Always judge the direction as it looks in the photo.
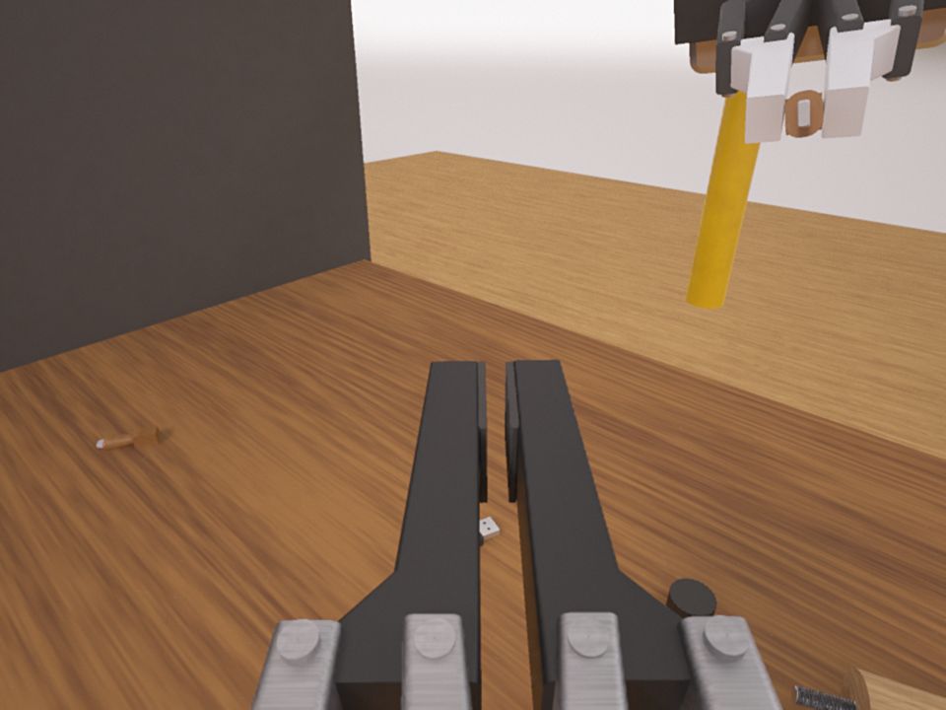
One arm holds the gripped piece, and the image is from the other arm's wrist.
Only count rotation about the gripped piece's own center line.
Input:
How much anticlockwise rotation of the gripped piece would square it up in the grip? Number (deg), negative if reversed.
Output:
-6
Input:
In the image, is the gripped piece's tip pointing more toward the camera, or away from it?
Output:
Toward
